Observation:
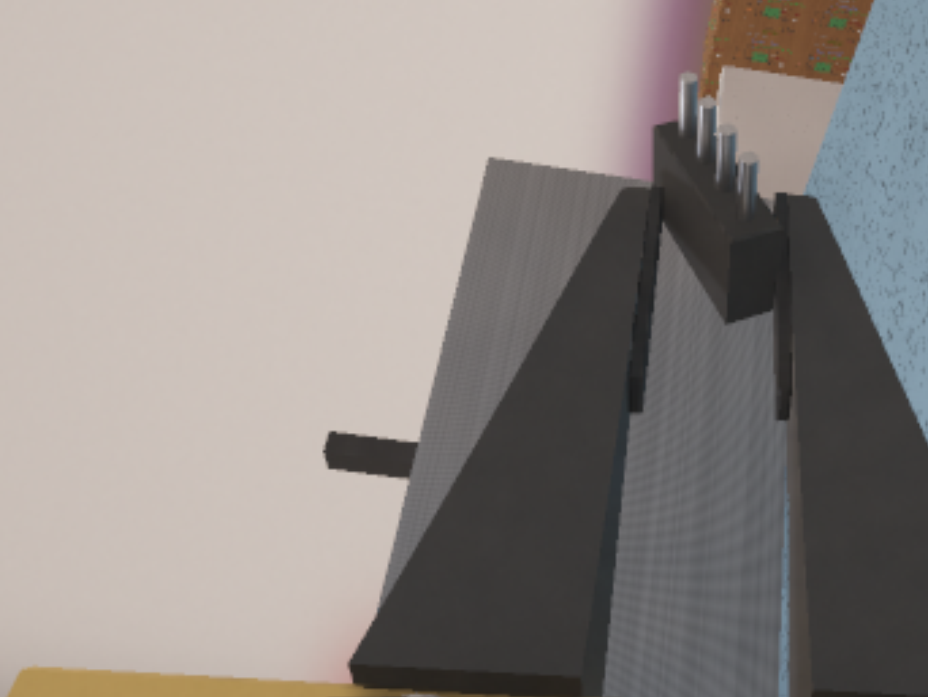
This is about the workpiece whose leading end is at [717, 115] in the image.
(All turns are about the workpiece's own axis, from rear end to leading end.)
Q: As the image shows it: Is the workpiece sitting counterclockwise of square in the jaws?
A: yes
